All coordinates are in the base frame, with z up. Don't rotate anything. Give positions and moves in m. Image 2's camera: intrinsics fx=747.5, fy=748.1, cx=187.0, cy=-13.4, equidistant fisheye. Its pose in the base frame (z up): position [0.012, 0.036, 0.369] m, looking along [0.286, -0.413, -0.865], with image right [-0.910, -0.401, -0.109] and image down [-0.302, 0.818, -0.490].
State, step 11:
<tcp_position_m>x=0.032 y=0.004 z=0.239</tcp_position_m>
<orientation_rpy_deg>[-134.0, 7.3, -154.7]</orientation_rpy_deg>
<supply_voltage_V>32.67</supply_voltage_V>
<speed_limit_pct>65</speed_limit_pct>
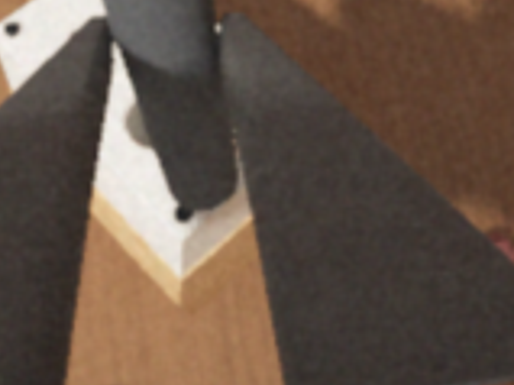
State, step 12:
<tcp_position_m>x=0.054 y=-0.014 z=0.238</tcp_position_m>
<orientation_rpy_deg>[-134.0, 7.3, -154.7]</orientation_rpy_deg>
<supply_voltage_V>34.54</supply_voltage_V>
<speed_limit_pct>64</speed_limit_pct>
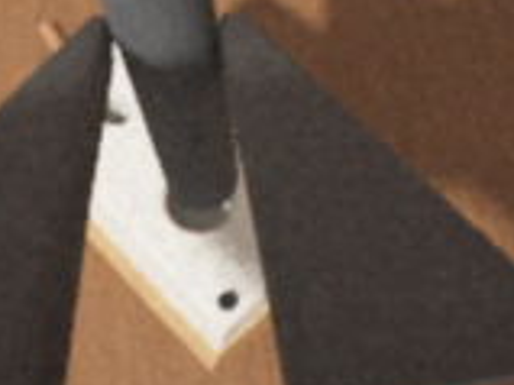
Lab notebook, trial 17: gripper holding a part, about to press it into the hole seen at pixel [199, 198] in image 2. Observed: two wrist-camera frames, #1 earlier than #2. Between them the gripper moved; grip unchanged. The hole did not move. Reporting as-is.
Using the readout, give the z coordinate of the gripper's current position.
0.238
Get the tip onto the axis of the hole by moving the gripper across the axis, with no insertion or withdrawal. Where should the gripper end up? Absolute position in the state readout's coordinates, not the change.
x=0.054 y=-0.014 z=0.238
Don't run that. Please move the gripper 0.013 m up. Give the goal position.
x=0.054 y=-0.014 z=0.251
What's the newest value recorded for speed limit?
64%
